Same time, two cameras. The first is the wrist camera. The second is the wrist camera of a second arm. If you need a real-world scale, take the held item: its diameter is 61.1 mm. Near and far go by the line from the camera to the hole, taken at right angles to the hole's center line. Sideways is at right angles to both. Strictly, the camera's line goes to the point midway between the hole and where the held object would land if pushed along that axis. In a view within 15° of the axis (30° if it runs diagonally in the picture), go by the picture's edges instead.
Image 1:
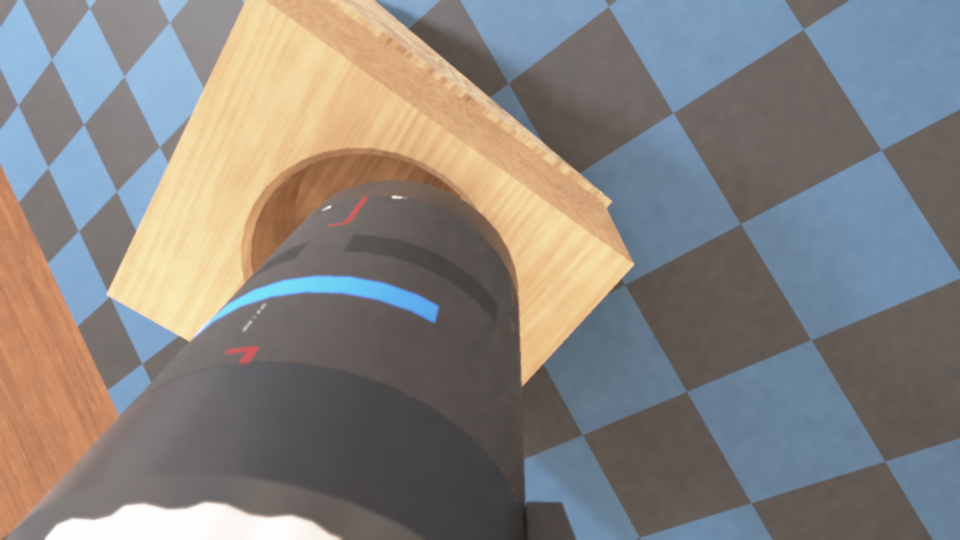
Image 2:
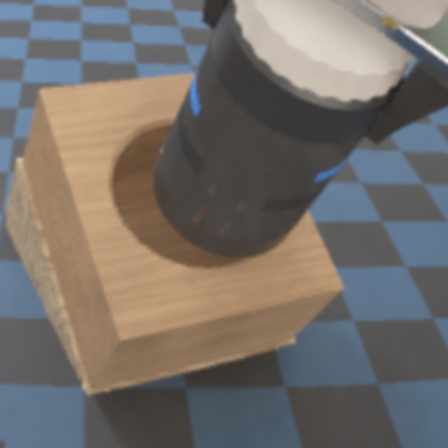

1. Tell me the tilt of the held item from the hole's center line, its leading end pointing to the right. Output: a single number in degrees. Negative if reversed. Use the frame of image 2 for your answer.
0

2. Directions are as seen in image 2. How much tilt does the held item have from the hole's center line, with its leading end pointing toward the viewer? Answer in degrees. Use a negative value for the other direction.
-1
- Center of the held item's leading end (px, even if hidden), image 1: (403,289)
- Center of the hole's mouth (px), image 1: (370,278)
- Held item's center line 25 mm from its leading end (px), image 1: (384,339)
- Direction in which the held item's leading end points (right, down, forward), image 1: [0.05, -0.43, 0.90]
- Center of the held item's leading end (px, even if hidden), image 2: (225,192)
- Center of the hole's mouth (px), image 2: (195,190)
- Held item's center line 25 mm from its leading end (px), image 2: (246,158)
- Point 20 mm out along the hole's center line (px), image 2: (210,163)
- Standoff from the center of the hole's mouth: 8.7 mm
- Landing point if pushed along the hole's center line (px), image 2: (218,204)
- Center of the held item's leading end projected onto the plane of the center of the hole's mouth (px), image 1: (408,275)

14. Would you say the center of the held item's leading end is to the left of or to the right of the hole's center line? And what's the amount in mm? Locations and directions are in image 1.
9.2 mm right

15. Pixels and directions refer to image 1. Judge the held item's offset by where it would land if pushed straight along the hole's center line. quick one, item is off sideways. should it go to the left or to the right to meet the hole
to the left

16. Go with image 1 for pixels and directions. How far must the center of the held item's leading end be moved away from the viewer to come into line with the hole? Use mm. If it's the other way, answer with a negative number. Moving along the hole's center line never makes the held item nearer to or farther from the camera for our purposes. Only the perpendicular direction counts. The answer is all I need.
5.7

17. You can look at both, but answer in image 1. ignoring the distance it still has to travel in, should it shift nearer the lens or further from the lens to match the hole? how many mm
further from the lens, 5.7 mm

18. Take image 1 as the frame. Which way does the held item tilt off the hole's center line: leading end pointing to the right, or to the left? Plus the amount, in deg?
0°
